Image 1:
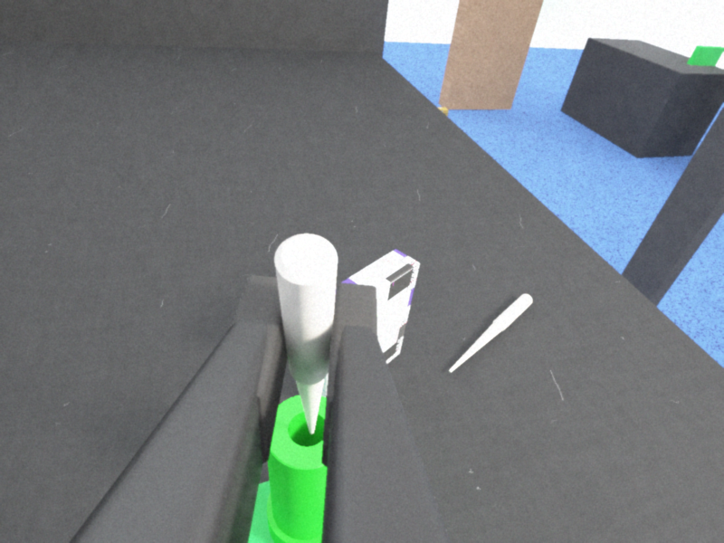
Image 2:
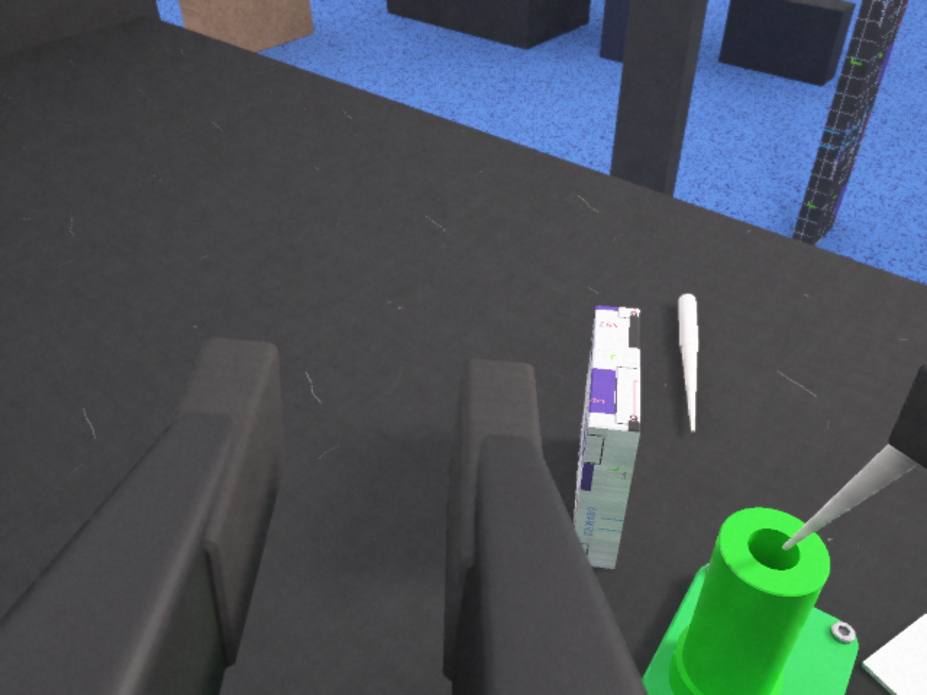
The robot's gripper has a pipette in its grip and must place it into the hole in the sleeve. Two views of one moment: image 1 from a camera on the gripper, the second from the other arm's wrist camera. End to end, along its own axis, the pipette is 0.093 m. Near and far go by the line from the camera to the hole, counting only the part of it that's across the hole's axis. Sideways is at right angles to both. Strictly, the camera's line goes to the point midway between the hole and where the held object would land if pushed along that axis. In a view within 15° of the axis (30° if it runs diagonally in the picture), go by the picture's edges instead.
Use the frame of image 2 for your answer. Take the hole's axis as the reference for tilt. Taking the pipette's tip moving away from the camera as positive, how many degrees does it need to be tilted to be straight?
-7°

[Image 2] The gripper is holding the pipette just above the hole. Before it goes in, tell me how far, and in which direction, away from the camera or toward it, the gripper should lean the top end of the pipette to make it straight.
7 degrees, away from the camera

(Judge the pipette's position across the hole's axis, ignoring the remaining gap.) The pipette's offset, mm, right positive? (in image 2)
2.2 mm

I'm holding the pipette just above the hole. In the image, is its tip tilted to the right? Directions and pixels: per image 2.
No

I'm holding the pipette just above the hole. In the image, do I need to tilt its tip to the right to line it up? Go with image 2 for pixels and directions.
Yes

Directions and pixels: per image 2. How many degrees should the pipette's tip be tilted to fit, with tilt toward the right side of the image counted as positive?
16°
